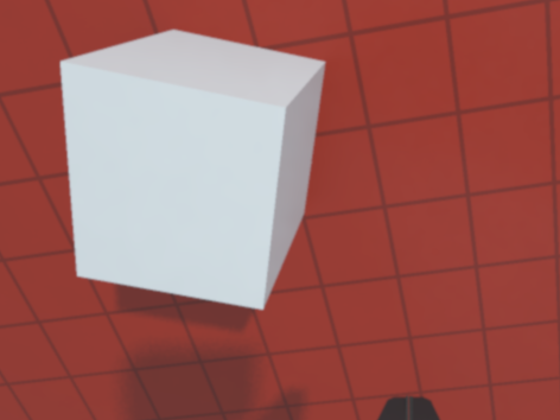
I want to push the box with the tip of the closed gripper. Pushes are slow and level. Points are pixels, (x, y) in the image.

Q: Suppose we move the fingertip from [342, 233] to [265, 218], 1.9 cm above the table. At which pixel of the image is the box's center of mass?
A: [214, 157]

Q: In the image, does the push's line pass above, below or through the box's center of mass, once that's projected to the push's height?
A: Below it

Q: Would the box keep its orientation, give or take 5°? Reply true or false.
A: false
